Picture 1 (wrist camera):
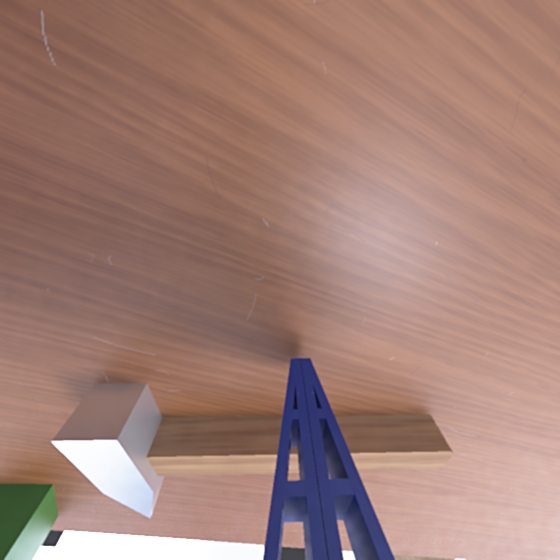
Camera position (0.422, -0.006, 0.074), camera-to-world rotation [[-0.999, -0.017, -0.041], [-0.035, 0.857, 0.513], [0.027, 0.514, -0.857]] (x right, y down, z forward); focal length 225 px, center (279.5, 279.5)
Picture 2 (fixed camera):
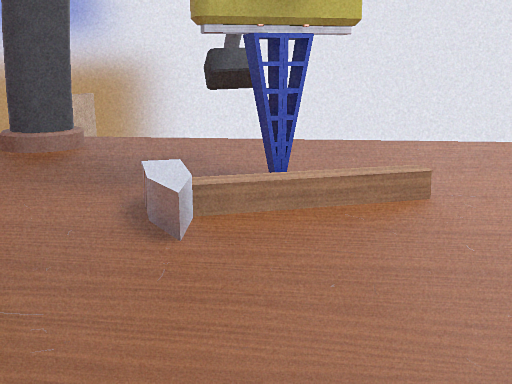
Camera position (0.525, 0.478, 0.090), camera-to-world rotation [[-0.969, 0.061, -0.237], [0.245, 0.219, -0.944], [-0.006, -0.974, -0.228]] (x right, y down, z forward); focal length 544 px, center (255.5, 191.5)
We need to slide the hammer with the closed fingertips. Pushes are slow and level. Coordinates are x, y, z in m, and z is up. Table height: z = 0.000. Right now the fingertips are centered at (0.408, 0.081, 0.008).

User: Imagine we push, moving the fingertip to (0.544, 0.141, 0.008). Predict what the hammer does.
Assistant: It slides, and turns counterclockwise by about 65° (seen from above).

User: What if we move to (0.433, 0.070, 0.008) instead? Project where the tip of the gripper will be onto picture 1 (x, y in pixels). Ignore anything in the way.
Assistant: (244, 353)

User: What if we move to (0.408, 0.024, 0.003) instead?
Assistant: (311, 249)
